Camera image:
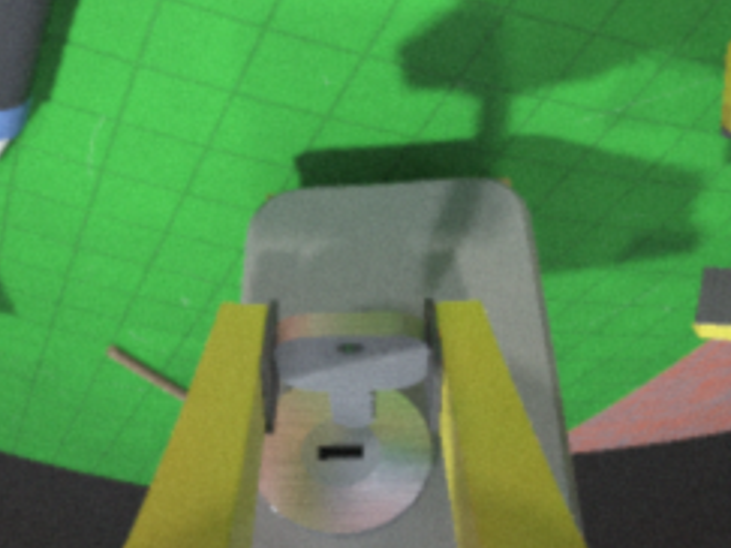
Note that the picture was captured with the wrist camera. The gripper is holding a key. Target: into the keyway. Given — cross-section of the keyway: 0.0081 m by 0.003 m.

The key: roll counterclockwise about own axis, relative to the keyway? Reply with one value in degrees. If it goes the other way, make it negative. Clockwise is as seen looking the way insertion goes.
0
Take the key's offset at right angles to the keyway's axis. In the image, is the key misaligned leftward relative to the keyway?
No
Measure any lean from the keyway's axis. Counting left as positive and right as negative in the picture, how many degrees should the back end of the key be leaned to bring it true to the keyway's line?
3°
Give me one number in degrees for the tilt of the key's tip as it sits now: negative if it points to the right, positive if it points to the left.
+3°
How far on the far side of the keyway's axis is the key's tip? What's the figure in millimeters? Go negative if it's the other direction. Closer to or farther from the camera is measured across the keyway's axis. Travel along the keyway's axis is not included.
4.0
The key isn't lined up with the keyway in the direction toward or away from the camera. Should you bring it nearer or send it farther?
Nearer
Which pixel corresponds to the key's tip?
(356, 420)
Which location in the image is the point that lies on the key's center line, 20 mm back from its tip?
(353, 380)
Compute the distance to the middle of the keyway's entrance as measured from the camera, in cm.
16.0 cm
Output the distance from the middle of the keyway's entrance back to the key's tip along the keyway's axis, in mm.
3.8
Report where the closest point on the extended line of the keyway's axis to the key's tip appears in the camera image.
(338, 446)
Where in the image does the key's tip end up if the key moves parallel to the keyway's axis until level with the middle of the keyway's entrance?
(358, 427)
